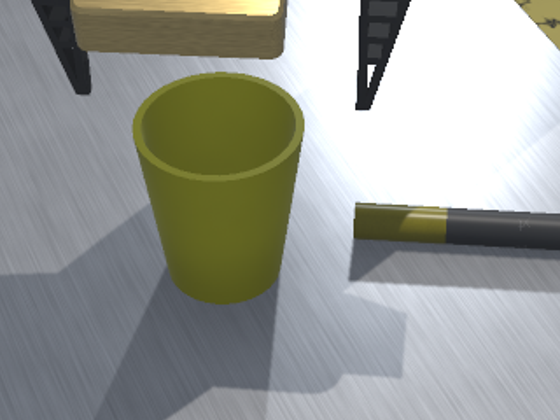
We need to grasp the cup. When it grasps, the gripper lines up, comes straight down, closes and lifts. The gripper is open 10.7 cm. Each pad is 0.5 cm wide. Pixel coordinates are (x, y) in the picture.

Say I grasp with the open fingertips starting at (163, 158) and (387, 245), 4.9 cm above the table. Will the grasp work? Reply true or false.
false
